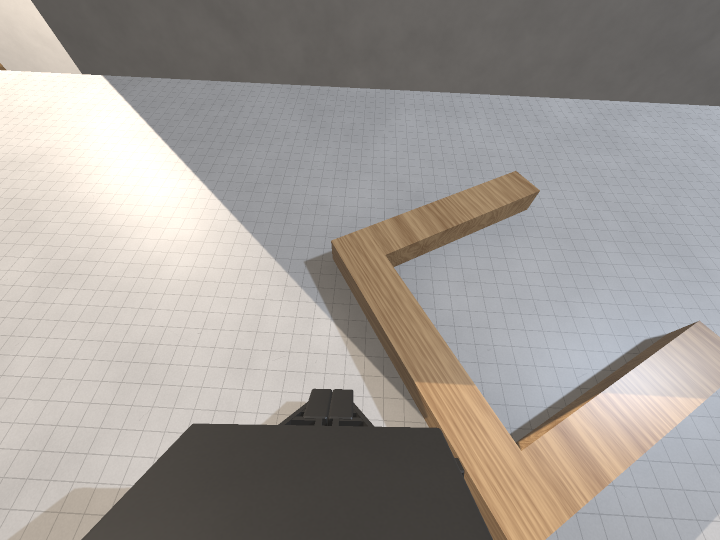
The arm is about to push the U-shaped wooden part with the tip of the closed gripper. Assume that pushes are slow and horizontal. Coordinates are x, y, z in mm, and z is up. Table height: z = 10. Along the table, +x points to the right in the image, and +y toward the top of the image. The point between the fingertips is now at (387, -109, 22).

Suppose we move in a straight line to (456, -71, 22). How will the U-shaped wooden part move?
It slides along with almost no turn.

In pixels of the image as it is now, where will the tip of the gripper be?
(459, 324)

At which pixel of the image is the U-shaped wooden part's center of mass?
(486, 314)

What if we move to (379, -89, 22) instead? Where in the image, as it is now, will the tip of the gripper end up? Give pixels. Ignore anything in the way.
(318, 354)
